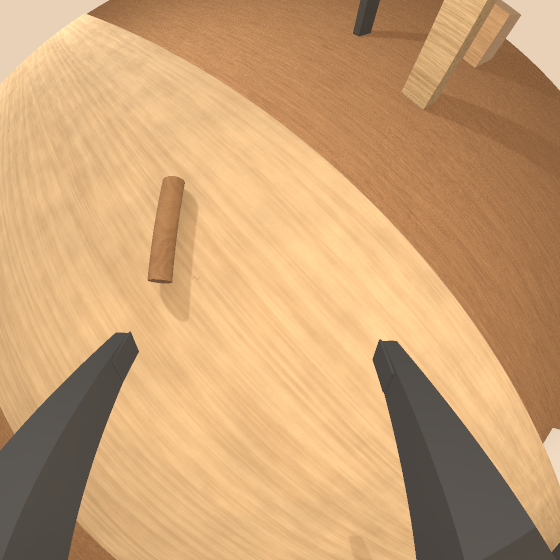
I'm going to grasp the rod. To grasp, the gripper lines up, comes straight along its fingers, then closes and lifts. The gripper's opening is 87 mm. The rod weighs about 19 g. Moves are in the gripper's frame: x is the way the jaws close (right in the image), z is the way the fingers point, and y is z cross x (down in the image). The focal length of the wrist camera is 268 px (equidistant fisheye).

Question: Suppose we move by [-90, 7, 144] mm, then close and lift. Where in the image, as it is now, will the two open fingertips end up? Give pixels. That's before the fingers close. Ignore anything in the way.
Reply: [125, 231] and [214, 227]

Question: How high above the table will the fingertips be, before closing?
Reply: 8 mm

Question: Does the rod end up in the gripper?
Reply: Yes

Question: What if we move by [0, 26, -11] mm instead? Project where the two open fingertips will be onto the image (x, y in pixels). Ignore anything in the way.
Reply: [146, 406] and [365, 416]

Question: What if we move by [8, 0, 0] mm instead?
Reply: [153, 343] and [395, 348]
